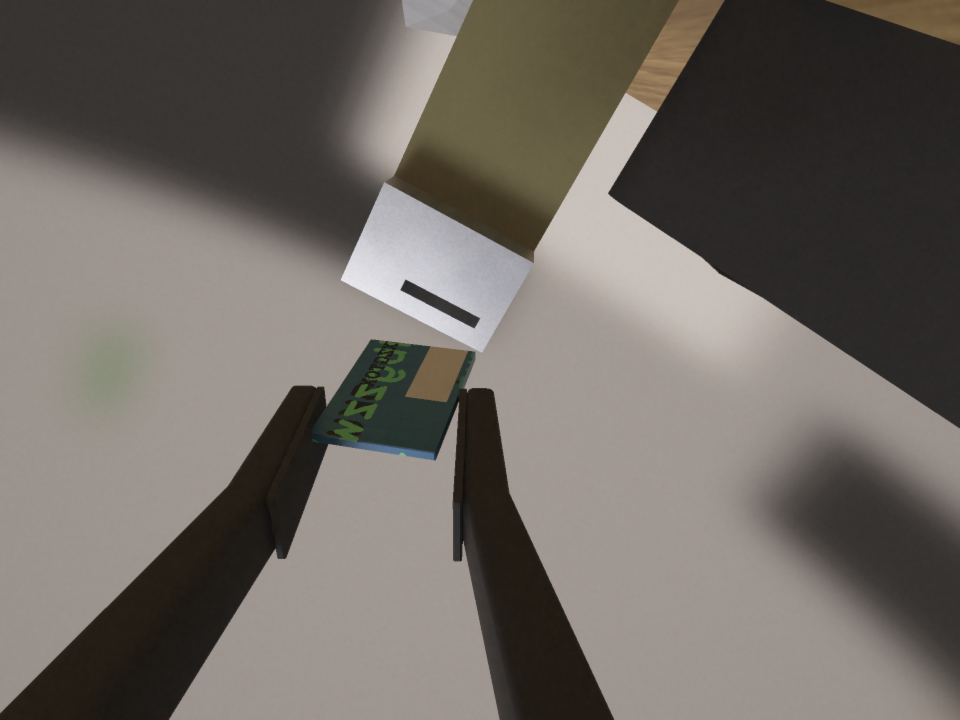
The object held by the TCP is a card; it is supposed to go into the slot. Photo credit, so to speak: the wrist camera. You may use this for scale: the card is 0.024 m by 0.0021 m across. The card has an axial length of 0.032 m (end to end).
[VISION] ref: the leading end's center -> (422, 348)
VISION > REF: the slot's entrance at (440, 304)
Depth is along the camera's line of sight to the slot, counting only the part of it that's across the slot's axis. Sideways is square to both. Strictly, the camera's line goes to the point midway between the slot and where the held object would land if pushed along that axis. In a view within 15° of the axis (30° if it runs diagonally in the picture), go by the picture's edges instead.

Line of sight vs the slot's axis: 20.3 degrees
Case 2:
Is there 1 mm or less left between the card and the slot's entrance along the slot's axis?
No
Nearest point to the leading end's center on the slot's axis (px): (408, 382)
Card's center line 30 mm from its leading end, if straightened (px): (396, 414)
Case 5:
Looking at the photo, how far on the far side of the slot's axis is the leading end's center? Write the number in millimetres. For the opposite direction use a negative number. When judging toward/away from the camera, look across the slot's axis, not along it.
-9.2
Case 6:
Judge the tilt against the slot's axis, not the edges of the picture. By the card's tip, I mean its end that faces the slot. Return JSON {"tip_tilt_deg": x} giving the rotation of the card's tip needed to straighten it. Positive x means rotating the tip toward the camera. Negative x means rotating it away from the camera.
{"tip_tilt_deg": -14.1}
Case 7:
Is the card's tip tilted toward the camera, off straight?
Yes.
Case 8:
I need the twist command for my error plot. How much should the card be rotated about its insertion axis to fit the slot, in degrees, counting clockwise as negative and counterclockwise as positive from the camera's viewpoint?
-26.7°
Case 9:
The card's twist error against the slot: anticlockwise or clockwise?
The twist error is anticlockwise.
